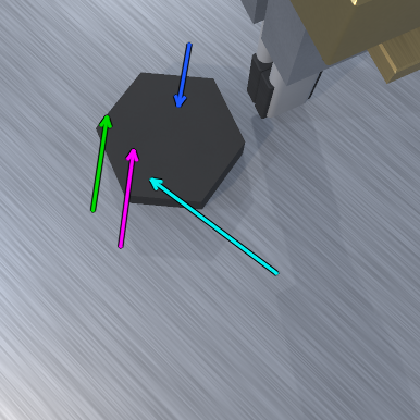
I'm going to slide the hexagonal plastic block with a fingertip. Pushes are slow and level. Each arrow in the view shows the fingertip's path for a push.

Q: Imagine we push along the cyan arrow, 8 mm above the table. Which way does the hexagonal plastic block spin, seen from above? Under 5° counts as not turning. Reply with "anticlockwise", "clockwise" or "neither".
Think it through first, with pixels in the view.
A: The push goes from [276, 273] to [151, 179].
In the view, it goes mostly left.
The center of mass is at [171, 141].
The push's line passes below the center of mass.
Pushing left, below the center of mass, turns it clockwise.
Answer: clockwise
